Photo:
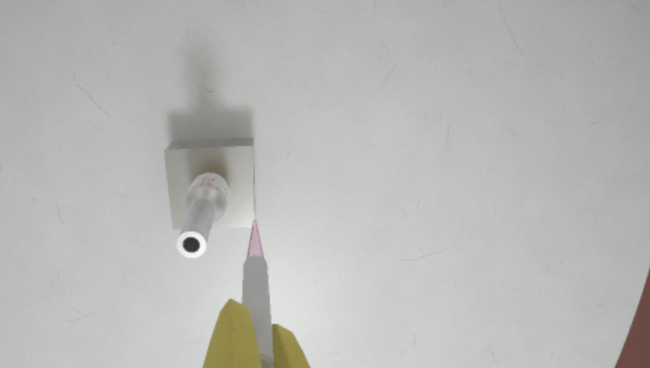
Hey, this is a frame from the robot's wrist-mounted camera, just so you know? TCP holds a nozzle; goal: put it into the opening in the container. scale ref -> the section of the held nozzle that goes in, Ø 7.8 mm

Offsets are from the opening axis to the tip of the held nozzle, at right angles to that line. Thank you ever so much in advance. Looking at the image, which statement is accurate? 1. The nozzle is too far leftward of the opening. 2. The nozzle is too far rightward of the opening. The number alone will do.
2

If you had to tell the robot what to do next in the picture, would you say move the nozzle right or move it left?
I'd say move it left.

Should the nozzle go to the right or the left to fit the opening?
It should go to the left.

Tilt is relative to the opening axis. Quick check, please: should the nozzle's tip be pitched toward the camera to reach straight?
Yes

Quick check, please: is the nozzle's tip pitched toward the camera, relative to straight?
No

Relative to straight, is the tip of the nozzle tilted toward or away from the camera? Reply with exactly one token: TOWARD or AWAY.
AWAY

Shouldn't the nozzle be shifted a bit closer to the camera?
No

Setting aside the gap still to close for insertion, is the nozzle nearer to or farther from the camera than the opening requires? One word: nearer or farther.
nearer

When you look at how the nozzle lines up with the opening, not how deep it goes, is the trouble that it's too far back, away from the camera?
No
